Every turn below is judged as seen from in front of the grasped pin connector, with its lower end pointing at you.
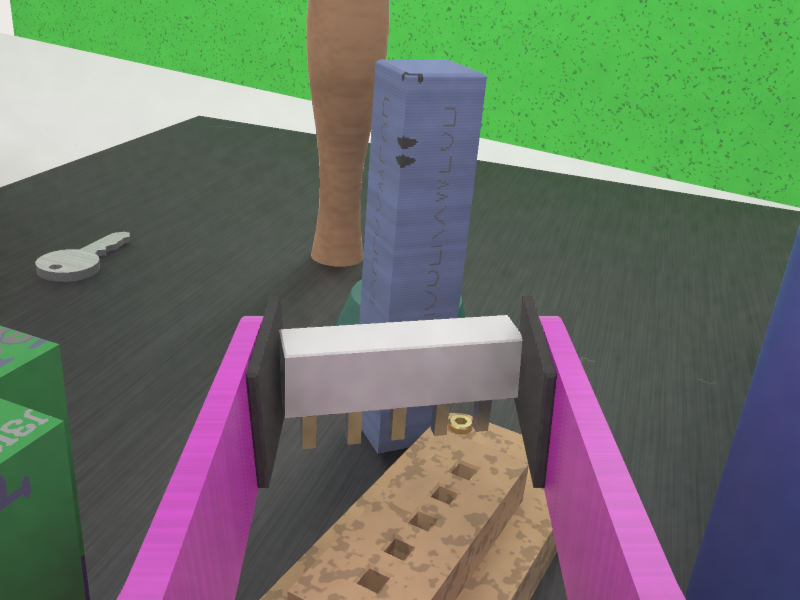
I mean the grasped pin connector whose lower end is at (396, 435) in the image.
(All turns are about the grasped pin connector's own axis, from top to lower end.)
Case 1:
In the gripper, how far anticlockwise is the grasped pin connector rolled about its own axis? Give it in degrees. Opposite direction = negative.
-14
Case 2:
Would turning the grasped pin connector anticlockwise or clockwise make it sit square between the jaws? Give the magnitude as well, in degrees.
14° anticlockwise
